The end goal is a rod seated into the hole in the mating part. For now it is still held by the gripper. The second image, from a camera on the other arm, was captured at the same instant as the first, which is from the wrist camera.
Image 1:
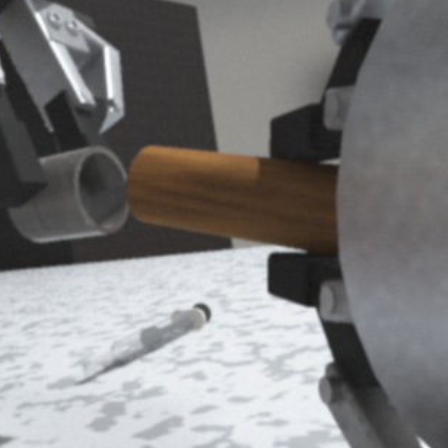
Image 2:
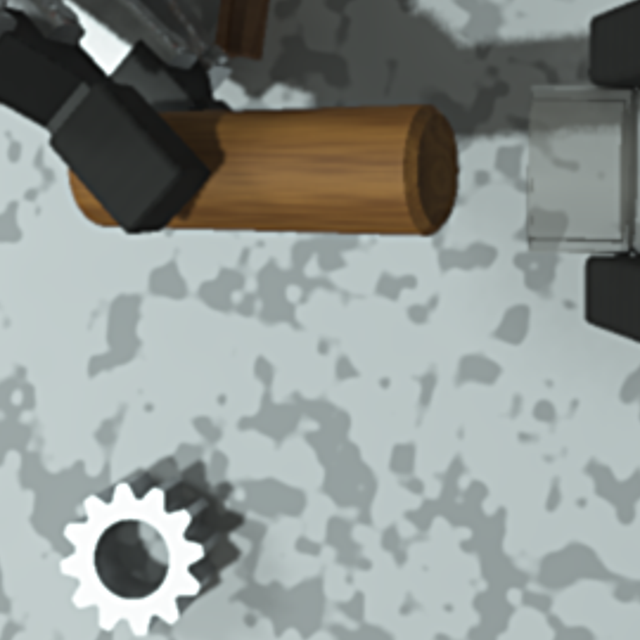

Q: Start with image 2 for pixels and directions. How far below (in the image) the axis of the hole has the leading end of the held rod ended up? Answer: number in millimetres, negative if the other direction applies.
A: 0.3
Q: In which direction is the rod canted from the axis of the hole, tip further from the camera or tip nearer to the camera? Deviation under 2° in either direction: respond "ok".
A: nearer
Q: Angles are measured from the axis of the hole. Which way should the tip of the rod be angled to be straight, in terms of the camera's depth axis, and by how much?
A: Away from the camera, 15°
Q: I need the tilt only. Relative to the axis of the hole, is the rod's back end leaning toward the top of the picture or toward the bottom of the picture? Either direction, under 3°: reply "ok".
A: ok
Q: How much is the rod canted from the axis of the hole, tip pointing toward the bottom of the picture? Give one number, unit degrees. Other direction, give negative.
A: -1
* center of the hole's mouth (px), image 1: [103, 189]
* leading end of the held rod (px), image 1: [144, 183]
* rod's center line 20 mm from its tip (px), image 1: [217, 193]
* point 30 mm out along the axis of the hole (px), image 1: [207, 171]
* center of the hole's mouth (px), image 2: [530, 169]
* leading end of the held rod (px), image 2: [439, 170]
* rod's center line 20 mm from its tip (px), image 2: [311, 170]
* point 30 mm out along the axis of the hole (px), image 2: [314, 166]
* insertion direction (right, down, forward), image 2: [0.99, 0.02, -0.15]
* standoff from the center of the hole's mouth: 12.5 mm
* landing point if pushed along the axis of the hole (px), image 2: [530, 171]
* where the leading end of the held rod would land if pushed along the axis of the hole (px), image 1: [104, 190]
